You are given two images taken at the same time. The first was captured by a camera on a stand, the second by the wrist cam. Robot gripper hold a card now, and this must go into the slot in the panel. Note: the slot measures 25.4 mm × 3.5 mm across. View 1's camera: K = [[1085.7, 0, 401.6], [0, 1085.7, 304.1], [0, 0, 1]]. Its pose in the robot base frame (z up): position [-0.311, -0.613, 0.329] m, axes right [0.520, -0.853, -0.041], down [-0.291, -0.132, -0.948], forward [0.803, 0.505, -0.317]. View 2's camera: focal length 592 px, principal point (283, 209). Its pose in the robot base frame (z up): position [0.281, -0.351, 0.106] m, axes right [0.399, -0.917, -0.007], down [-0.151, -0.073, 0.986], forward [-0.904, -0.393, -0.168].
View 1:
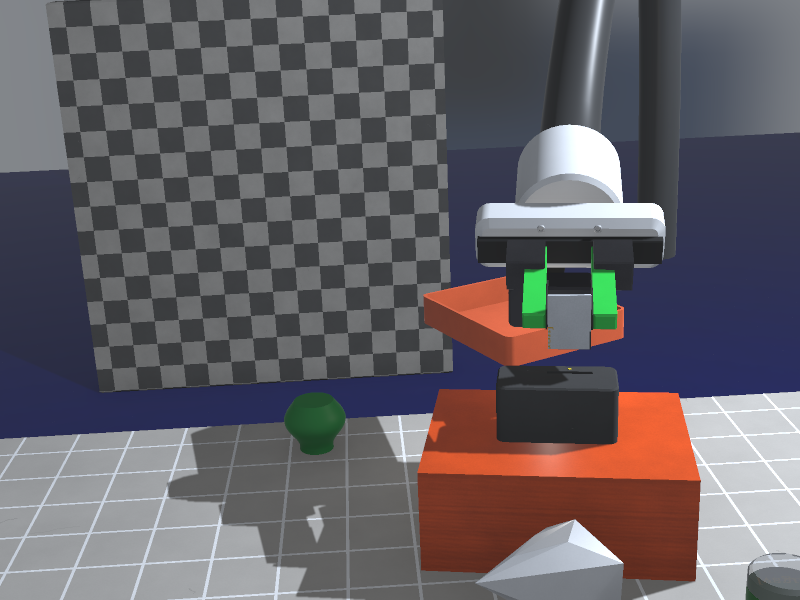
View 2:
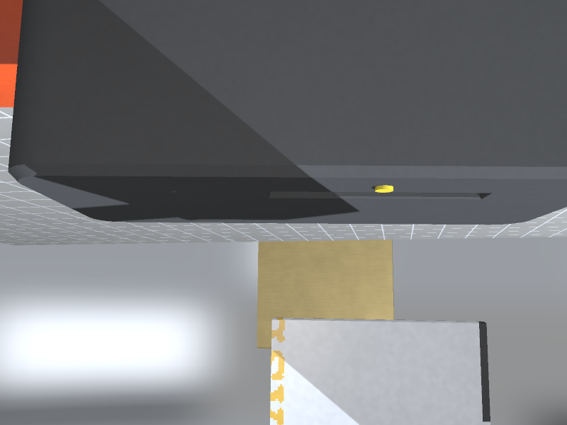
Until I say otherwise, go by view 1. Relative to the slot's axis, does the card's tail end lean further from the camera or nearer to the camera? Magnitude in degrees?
0.0°

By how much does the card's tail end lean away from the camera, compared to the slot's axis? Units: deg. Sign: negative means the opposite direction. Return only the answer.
0.0

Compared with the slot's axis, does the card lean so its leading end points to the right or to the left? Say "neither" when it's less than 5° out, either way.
neither
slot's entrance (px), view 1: (569, 372)
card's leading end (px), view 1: (569, 348)
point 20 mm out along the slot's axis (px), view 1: (569, 339)
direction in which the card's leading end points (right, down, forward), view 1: [0.05, 0.95, 0.32]
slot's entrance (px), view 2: (377, 195)
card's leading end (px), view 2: (377, 319)
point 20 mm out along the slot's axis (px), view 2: (380, 370)
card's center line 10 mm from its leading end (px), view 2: (378, 411)
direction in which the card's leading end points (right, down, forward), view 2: [0.02, -0.99, 0.17]
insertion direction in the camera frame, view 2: [0.01, -0.99, 0.17]
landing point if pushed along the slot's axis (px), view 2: (375, 195)
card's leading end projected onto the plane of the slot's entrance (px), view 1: (569, 372)
